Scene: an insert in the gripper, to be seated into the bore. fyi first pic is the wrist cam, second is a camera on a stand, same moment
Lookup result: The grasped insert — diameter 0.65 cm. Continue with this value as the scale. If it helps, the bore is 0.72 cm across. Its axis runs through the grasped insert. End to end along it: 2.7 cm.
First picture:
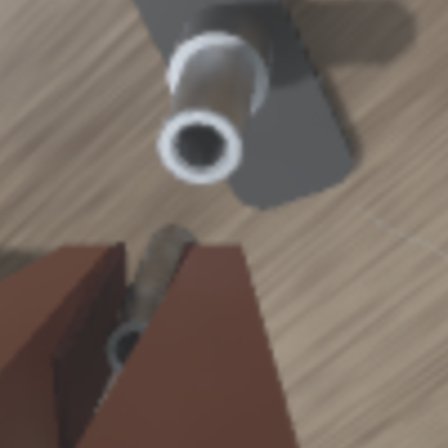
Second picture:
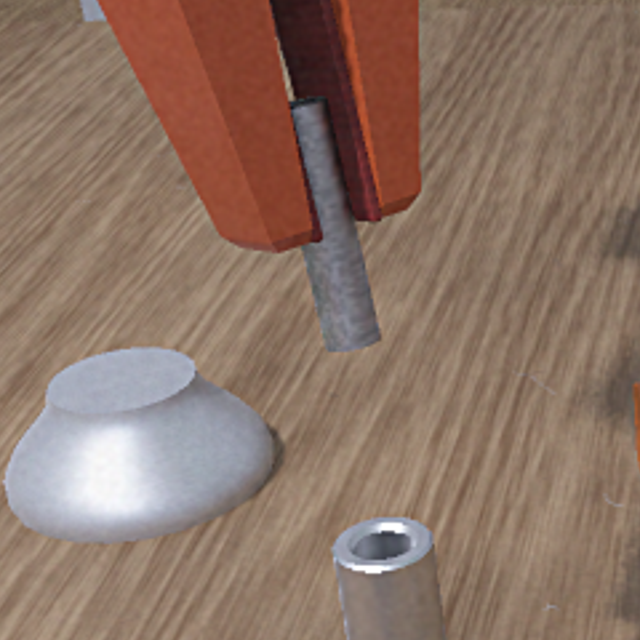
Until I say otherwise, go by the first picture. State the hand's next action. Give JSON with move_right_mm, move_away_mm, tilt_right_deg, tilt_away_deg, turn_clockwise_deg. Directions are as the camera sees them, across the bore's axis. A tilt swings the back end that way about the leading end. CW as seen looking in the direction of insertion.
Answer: {"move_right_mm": -0.1, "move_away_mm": 0.0, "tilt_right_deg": 2, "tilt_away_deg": 11, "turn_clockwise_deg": 0}
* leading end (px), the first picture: [173, 249]
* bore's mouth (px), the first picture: [199, 148]
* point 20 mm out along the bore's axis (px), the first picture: [180, 220]
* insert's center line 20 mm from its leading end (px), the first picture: [147, 319]
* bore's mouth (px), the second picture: [382, 541]
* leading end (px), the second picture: [353, 343]
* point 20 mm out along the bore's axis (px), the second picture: [360, 396]
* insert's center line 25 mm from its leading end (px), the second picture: [302, 123]
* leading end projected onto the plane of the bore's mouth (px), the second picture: [383, 540]
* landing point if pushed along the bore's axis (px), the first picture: [200, 148]
